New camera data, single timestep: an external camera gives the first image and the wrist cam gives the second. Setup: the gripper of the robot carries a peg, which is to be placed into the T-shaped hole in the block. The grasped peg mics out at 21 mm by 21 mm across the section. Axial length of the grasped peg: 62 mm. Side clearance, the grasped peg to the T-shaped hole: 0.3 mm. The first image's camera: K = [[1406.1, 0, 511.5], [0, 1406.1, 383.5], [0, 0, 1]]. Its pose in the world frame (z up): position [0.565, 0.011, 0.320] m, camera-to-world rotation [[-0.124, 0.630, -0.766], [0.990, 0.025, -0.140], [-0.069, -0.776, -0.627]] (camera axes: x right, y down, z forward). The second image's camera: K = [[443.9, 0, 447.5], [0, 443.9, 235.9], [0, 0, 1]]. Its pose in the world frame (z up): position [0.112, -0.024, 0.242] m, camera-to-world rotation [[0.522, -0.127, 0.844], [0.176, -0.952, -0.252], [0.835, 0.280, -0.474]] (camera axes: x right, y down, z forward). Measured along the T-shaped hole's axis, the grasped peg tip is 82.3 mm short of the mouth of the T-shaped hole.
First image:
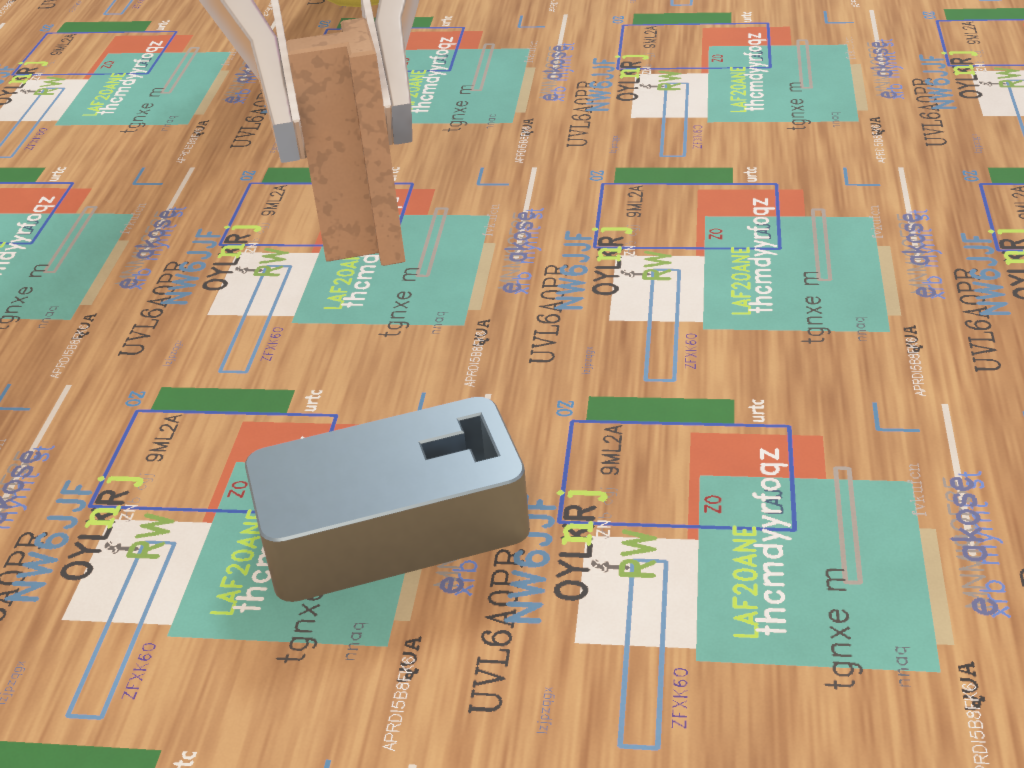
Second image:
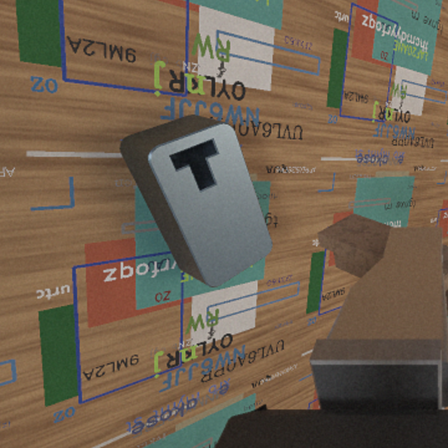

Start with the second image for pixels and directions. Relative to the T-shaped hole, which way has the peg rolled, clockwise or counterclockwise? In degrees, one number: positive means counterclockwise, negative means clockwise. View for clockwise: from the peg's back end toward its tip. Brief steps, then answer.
Across its tip, its midline runs from x=335, y=223 to x=340, y=261
Matched to the T-shaped hole, that would run from x=333, y=224 to x=342, y=260
So it's rolled about 5° clockwise
=> -5
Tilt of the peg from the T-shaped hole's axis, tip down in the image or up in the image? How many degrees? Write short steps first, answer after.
Tip at x=337, y=242
50 mm back along its center line: x=430, y=280
If it were straight, that would be at x=430, y=280
The difference has a component of 0.0 px up in the image
At about 2.6 px/mm, that's 0.0 / 2.6 = 0.0 mm
Its back end leans asin(0.0 / 50) = 0° that way
=> 0 degrees
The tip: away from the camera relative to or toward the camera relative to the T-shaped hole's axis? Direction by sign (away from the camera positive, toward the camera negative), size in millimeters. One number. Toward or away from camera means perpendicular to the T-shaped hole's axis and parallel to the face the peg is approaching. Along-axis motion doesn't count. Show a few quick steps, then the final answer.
The second image: tip at x=337, y=242, T-shaped hole at x=200, y=168
The first image: tip at x=362, y=249, T-shaped hole at x=456, y=442
Let g be the gap along the axis, d the offset away from the second image's camera, and s the offset downward in the second image
s ≈ 9.7 mm
In the second image it looks 59.2 mm out along the axis: 0.53 g + 0.85 d - 0.03 s = 59.2
In the first image it looks 55.7 mm out along the axis: 0.76 g - 0.54 d + 0.38 s = 55.7
Solving: g = 81.9 mm, d = 18.9 mm
=> 18.9
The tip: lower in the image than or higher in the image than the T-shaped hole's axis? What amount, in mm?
Lower, 9.7 mm
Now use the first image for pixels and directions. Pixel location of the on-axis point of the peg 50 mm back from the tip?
x=336, y=83
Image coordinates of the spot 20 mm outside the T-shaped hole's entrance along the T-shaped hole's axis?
x=450, y=393
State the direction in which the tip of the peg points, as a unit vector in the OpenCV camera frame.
[0.07, 0.78, 0.63]
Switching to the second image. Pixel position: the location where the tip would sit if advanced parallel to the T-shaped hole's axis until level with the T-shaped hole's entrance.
x=226, y=198
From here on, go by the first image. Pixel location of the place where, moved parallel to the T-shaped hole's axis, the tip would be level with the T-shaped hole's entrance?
x=398, y=470
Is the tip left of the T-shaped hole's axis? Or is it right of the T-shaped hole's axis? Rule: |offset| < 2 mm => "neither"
Left
